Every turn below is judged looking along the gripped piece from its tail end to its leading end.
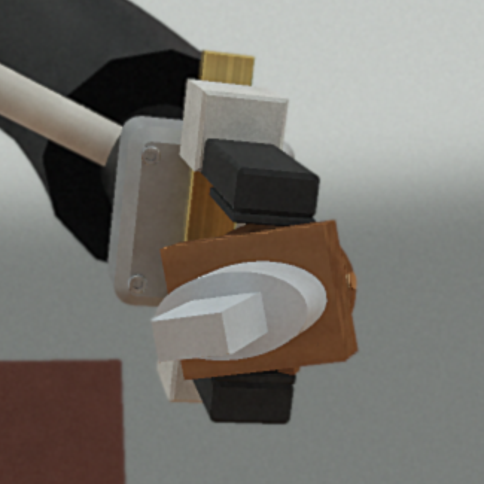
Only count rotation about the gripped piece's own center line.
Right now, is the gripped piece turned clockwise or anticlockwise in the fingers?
Clockwise
